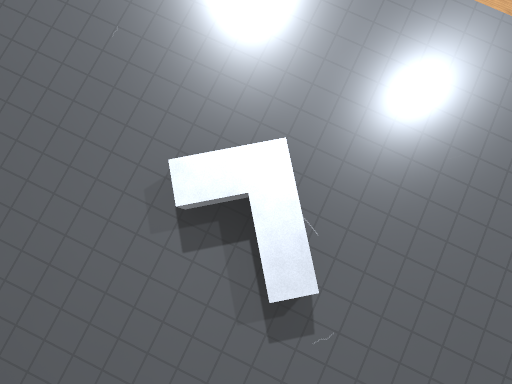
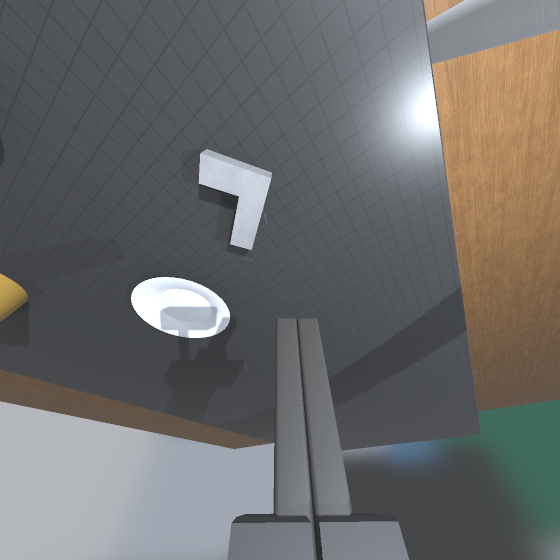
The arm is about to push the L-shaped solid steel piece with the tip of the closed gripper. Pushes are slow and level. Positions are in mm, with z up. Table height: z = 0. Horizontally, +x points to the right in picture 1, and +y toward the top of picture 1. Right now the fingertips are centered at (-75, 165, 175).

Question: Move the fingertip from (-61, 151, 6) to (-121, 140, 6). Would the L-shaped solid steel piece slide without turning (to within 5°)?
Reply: No
